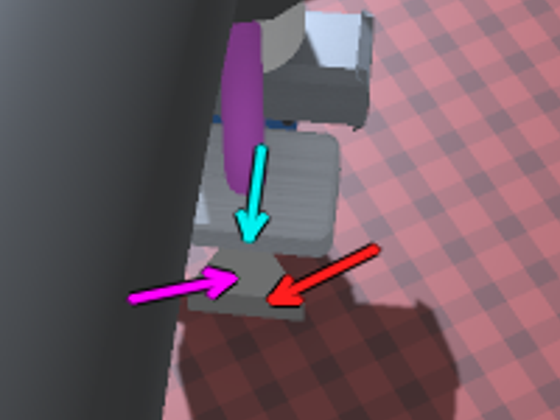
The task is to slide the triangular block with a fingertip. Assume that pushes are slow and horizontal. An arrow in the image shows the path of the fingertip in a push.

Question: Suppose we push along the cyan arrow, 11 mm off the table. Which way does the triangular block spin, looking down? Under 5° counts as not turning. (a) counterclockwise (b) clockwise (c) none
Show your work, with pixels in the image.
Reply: The push goes from (261, 148) to (249, 237).
In the image, it goes mostly down.
The center of mass is at (246, 278). Projected to the push's height, it's at (245, 274).
The push's line passes through the center of mass.
Pushing down, through the center of mass, slides it with almost no turn.
Answer: c
